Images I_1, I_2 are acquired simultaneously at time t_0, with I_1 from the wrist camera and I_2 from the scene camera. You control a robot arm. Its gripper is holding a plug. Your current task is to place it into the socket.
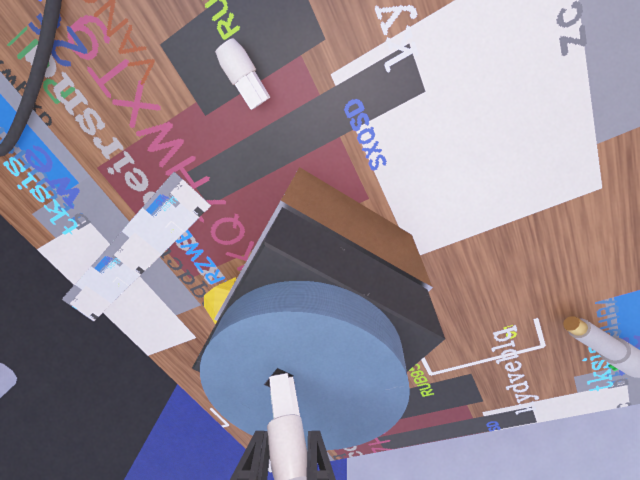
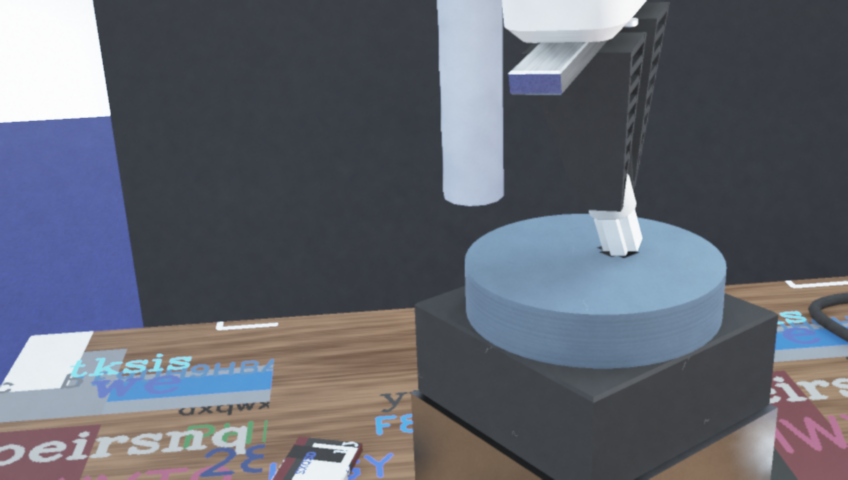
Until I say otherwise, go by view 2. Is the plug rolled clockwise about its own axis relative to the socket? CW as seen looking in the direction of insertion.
No
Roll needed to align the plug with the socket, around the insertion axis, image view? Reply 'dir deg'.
cw 26.7
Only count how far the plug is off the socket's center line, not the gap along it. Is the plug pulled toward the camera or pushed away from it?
pulled
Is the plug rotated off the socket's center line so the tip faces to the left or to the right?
Right
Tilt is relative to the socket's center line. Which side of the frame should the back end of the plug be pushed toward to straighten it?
Right
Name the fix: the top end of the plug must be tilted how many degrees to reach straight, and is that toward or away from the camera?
16.4 degrees away from the camera
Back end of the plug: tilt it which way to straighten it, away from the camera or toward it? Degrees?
Away from the camera, 16.4°
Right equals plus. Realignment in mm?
-1.5 mm
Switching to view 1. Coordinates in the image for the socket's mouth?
(278, 380)
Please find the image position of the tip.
(278, 382)
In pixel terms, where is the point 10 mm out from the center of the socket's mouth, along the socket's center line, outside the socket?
(272, 404)
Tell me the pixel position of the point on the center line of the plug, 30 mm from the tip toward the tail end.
(291, 475)
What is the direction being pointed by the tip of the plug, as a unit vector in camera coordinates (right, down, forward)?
[-0.23, -0.61, 0.76]
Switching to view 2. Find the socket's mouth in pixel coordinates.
(617, 250)
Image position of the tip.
(622, 245)
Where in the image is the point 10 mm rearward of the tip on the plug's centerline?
(616, 221)
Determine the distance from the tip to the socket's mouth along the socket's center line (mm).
2.2 mm
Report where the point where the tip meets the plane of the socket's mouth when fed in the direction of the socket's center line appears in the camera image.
(622, 251)
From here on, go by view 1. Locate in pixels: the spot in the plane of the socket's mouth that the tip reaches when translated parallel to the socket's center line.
(279, 377)
